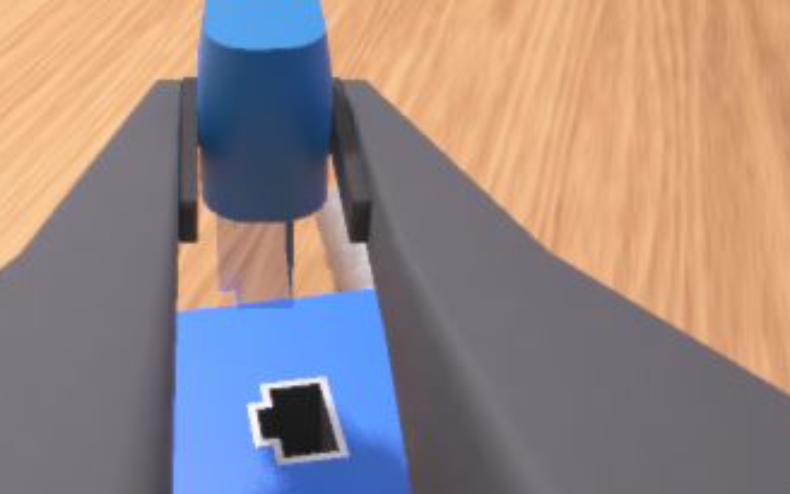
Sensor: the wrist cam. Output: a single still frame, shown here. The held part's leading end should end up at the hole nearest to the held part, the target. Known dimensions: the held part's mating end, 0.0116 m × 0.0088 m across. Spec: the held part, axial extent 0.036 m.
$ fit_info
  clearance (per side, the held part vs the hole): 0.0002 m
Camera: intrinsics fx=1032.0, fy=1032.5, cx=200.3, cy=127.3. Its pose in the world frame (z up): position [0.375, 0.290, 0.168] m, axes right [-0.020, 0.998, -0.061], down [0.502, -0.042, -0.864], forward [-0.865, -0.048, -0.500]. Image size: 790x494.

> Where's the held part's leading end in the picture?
(262, 278)
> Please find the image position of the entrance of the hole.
(302, 419)
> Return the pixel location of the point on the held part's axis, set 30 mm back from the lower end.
(263, 66)
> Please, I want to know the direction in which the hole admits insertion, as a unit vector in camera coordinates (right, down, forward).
[0.06, 0.86, 0.50]
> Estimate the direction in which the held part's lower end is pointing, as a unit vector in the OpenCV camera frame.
[0.03, 0.85, 0.53]
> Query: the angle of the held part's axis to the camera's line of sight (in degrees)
50°
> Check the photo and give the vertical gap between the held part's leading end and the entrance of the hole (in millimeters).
18.3 mm
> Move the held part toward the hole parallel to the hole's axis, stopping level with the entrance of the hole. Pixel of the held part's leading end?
(266, 386)
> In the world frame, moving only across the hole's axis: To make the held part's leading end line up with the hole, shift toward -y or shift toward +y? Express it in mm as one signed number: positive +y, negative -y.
4.4
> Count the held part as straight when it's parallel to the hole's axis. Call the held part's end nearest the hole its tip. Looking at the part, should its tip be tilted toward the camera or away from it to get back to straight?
toward
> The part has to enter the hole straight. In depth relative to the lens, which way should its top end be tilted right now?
Away from the lens
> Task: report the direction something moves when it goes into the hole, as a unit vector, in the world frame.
[0.00, 0.00, -1.00]
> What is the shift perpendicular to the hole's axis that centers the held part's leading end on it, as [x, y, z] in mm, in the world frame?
[5.9, 4.4, 0.0]
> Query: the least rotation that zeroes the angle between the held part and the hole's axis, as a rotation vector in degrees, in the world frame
[2, -2, 0]
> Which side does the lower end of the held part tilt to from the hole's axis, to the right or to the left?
Left
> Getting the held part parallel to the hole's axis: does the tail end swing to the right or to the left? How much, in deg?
Left, 2°
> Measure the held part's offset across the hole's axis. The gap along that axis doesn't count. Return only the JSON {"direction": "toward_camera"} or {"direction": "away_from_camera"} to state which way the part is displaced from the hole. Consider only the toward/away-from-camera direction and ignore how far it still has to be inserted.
{"direction": "away_from_camera"}
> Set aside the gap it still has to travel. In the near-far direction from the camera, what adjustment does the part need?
Move it nearer the camera.
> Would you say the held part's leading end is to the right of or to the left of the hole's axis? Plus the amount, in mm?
Left, 4.6 mm
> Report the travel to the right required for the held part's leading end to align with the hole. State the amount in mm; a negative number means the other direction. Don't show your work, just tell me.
4.6
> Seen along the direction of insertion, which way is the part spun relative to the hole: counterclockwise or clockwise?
It's spun clockwise.
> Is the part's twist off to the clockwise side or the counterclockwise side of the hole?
clockwise
